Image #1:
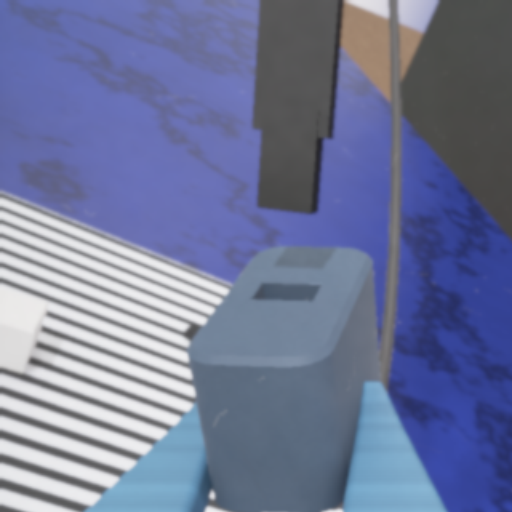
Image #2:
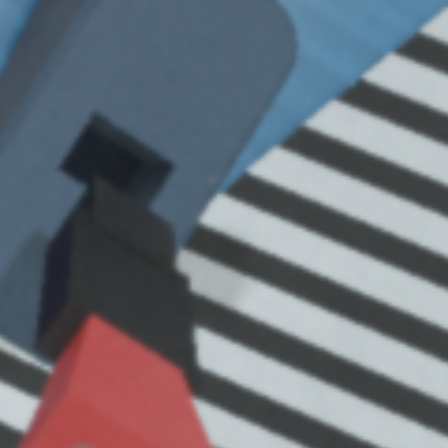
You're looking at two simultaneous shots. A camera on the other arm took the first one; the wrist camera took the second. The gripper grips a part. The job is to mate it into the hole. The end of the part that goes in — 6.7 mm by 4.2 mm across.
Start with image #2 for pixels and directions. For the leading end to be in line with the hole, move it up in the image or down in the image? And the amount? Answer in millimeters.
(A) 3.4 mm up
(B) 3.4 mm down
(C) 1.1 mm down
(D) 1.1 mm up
A

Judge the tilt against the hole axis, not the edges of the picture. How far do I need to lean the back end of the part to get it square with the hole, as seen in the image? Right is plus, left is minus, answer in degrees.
15°

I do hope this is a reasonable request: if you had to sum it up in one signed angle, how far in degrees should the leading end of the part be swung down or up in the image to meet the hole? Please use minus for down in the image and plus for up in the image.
-12°

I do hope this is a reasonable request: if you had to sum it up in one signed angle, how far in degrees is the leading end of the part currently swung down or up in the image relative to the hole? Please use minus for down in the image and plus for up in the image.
+12°

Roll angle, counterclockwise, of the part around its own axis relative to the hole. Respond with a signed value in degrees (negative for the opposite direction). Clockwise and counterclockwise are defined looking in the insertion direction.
1

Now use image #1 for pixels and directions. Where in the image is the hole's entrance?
[286, 291]

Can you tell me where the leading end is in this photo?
[287, 210]

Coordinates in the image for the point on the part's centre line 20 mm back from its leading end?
[299, 43]

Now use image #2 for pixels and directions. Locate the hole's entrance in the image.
[117, 167]

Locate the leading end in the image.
[118, 222]

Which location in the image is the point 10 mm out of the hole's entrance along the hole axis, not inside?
[153, 174]

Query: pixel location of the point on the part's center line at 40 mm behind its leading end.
[117, 435]

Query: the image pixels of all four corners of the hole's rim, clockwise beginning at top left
[94, 111], [175, 166], [139, 222], [58, 168]

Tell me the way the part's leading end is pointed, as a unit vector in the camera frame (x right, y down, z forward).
[0.00, -0.29, 0.96]

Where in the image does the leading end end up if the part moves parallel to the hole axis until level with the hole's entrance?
[87, 213]

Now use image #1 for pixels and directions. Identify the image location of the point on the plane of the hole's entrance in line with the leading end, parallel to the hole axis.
[295, 277]

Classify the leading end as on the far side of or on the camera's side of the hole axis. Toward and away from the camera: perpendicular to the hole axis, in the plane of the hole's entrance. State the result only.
far side

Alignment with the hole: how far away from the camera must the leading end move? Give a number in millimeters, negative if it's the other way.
-4.0
